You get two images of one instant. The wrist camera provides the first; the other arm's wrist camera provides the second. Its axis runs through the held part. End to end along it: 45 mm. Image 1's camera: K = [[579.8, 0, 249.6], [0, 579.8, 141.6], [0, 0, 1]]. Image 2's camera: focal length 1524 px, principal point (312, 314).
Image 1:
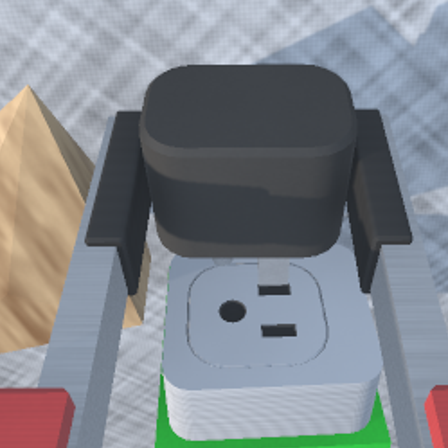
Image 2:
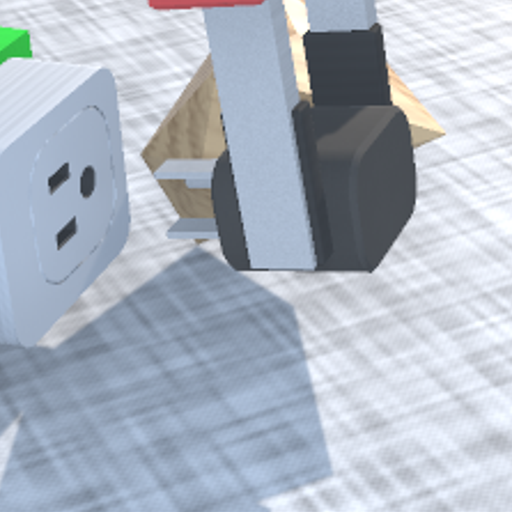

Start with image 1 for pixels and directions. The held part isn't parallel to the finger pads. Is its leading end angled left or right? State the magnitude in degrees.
0°

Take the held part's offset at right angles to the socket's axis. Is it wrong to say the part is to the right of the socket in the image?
Yes

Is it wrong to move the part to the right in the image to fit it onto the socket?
No

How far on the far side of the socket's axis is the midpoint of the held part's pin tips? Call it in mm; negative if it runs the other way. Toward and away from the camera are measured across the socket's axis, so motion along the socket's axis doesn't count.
-3.7

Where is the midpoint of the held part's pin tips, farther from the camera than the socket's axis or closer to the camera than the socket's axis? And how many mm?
3.7 mm closer

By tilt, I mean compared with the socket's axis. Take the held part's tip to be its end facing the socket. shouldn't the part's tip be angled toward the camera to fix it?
yes

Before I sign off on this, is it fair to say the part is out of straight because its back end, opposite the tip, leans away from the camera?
No

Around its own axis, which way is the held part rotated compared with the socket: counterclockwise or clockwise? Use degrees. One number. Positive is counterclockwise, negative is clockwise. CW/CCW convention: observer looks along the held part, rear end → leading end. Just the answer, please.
-3
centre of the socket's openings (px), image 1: (256, 310)
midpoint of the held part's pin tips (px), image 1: (249, 258)
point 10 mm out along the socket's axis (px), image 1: (256, 282)
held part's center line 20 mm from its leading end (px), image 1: (248, 199)
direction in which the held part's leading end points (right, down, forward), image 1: [0.00, 0.73, 0.68]
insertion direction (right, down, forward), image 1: [-0.01, 0.82, 0.57]
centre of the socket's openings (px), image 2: (74, 194)
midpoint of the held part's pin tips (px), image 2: (176, 188)
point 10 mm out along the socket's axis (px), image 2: (118, 201)
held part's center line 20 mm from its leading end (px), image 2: (268, 188)
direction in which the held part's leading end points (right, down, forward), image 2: [-0.93, -0.02, 0.37]
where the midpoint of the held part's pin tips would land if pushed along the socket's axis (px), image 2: (77, 174)
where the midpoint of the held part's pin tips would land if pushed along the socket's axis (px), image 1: (248, 322)

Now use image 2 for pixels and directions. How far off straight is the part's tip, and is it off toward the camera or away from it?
3°, away from the camera

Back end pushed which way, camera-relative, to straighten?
Away from the camera.
